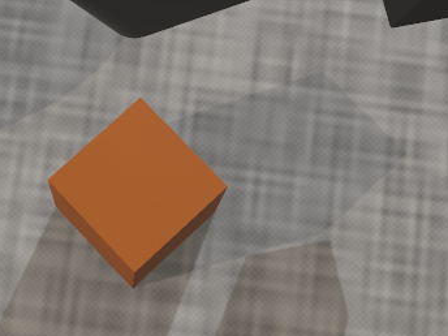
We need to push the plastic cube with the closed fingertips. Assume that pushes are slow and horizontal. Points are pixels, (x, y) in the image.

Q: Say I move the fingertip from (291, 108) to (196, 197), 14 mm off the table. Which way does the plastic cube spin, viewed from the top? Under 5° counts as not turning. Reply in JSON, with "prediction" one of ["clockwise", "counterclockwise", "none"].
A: {"prediction": "clockwise"}
